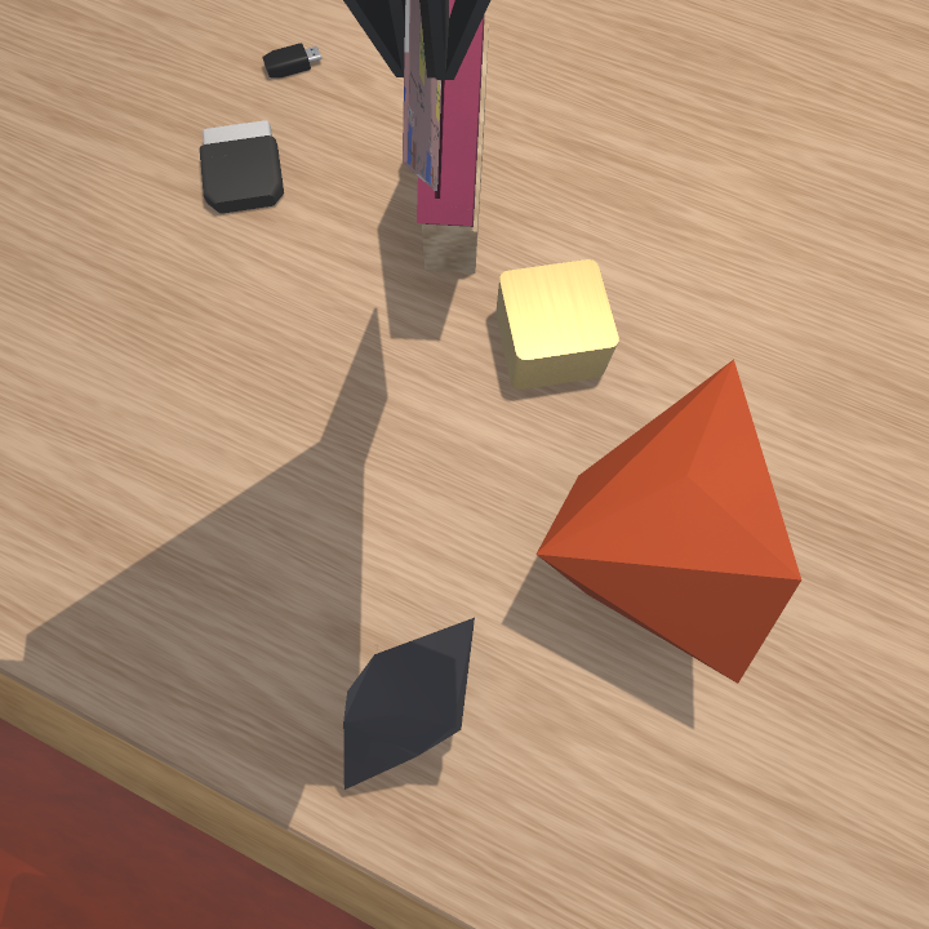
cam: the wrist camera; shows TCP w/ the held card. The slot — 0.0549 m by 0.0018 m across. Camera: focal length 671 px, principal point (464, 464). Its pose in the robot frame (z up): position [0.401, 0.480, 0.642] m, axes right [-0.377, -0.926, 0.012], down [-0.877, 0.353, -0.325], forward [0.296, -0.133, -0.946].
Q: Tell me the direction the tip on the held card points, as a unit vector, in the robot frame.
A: [0.56, -0.26, -0.79]

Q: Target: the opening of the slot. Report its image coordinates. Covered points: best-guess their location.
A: (440, 112)

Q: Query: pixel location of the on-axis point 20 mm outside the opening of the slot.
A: (436, 101)

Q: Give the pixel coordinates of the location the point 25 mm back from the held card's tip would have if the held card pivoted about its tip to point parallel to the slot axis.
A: (433, 68)

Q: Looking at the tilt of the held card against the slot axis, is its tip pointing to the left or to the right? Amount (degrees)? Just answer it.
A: 0°

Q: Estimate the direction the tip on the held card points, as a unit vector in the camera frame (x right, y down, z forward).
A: [0.02, -0.33, 0.94]

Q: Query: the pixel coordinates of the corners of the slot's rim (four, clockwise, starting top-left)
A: (441, 21), (446, 21), (440, 197), (434, 196)

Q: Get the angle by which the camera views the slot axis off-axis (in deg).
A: 9°

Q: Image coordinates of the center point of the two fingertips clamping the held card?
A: (426, 52)

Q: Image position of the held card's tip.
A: (439, 89)

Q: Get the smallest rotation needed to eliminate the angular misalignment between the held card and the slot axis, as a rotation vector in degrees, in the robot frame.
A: [0, 0, 0]

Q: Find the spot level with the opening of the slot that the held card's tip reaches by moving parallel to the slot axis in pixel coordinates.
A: (446, 113)
